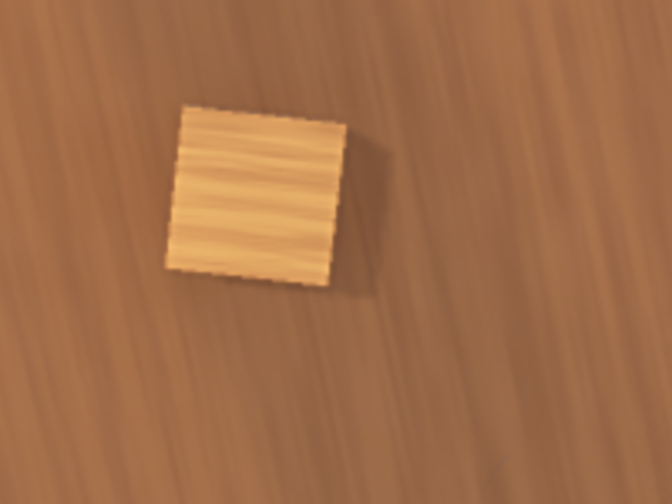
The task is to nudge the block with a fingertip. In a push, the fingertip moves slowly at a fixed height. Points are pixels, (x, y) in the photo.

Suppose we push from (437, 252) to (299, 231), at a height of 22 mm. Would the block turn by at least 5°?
Yes
